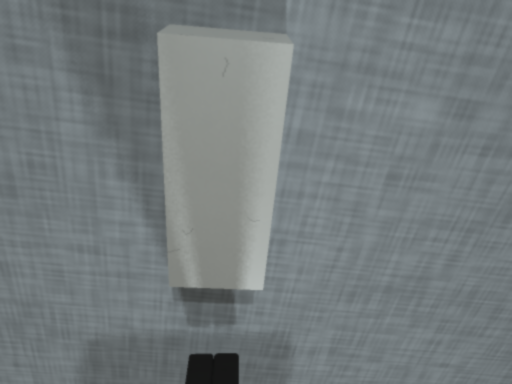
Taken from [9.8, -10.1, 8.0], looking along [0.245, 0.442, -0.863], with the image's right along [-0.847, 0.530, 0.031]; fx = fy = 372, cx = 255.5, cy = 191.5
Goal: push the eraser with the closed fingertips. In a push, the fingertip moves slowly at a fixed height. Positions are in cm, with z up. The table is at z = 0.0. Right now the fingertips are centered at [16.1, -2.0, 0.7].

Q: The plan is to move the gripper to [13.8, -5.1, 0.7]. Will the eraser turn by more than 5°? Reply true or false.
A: false
